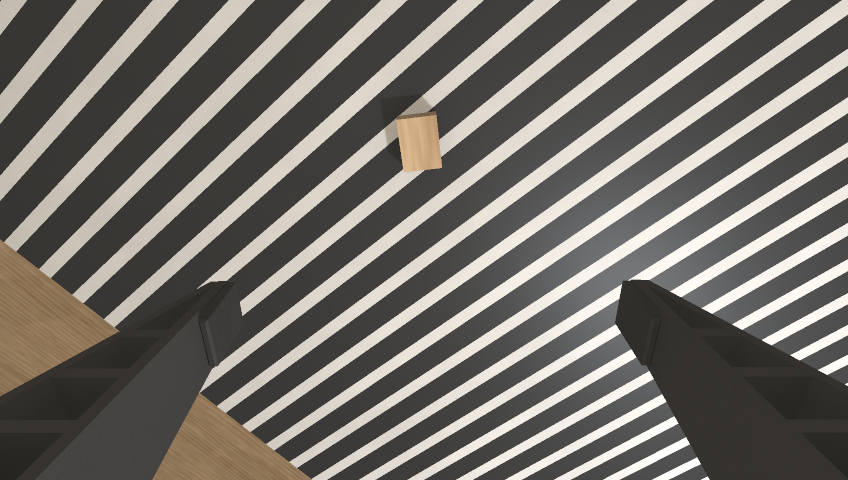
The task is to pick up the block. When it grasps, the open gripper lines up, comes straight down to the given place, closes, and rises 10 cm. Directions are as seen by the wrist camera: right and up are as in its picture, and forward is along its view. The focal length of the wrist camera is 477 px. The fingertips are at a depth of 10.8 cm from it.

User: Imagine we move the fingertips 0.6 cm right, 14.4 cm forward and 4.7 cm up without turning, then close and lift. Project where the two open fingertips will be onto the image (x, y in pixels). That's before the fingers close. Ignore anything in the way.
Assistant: (357, 177) and (518, 176)

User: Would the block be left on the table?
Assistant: Yes

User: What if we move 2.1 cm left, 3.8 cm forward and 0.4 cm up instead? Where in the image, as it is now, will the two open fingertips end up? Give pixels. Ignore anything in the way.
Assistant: (221, 272) and (499, 271)

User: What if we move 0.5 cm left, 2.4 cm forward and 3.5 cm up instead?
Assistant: (255, 163) and (564, 161)
